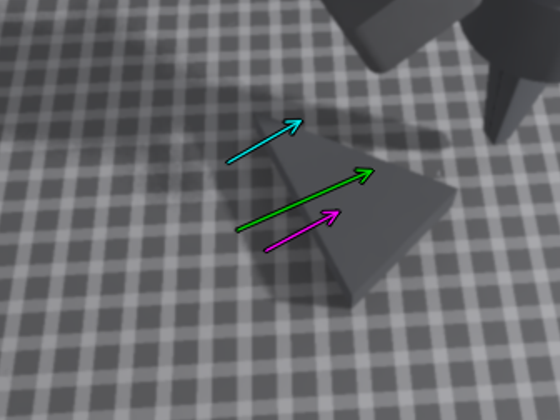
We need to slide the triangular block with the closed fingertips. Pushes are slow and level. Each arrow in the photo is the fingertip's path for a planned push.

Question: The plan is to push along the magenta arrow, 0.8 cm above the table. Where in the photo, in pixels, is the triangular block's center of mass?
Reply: (352, 203)

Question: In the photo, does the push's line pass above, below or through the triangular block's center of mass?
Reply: Through it

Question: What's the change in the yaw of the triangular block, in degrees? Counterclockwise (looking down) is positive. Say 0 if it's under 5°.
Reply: 0
